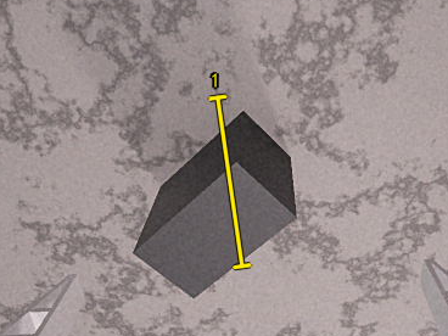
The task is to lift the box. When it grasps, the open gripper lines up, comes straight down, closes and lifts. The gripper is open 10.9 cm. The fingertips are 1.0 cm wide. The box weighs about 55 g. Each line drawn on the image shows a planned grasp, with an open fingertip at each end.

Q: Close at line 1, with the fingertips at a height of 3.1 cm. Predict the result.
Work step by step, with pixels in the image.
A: Open fingertips: (217, 97) and (242, 266)
Way in: clear.
The fingers overlap it by 4.0 cm from their tips.
Width at the pads: 6.4 cm
Once gripped, the pads press on it about 15° from head-on.
Weight: about 55 g
Center of mass: (219, 200), 0.8 cm horizontally from the middle of where it's gripped
The pads can hold that.
Answer: It's held firmly, and lifts cleanly.
